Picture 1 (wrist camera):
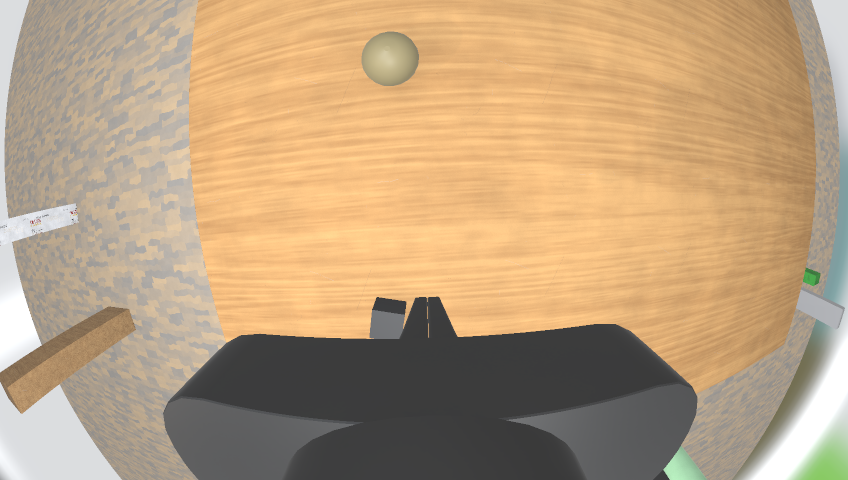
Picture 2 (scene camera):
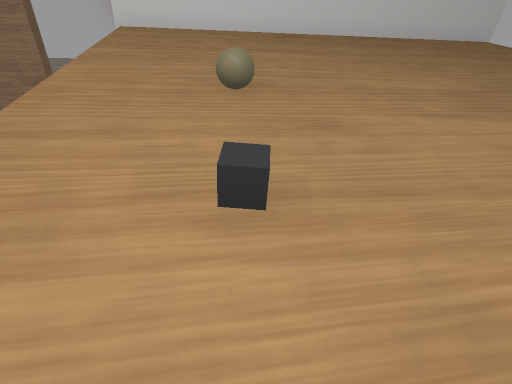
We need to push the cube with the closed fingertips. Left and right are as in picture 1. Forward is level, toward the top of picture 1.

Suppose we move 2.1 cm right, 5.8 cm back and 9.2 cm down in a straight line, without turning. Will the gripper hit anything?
No.
